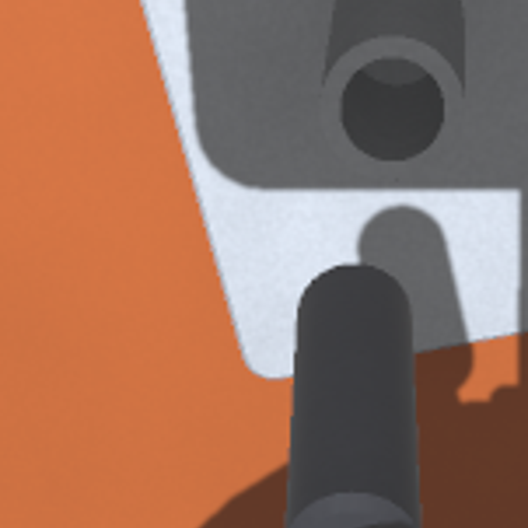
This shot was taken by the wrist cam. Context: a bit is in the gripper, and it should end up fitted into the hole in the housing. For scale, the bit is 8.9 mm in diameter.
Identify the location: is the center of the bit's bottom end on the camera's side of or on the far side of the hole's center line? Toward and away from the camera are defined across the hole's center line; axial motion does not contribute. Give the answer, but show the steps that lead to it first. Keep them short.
Leading end at (354, 312), hole at (392, 110)
Gap along the axis ≈ 37.2 mm
Pushed straight in, it lands at (370, 132)
Its miss has a component of 24.1 px away from the camera
Scale that way ≈ 10.85 px/mm
Offset = 24.1 / 10.85 = 2.2 mm
So: Far side

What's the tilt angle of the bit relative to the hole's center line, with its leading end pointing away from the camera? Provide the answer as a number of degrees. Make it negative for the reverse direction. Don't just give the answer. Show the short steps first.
Leading end at (354, 312)
20 mm back along its center line: (353, 439)
If it were straight, that would be at (343, 440)
The difference has a component of 1.1 px towards the camera
At about 12.72 px/mm, that's 1.1 / 12.72 = 0.1 mm
Its rear end leans asin(0.1 / 20) = 0° that way
So: 0

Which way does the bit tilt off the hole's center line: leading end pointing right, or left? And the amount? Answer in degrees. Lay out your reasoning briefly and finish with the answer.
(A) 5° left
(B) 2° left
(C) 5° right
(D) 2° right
Leading end at (354, 312)
20 mm back along its center line: (353, 439)
If it were straight, that would be at (343, 440)
The difference has a component of 10.5 px right
At about 14.29 px/mm, that's 10.5 / 14.29 = 0.7 mm
Its rear end leans asin(0.7 / 20) = 2° that way, so its leading end points left
So: B
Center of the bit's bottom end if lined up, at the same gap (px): (380, 288)
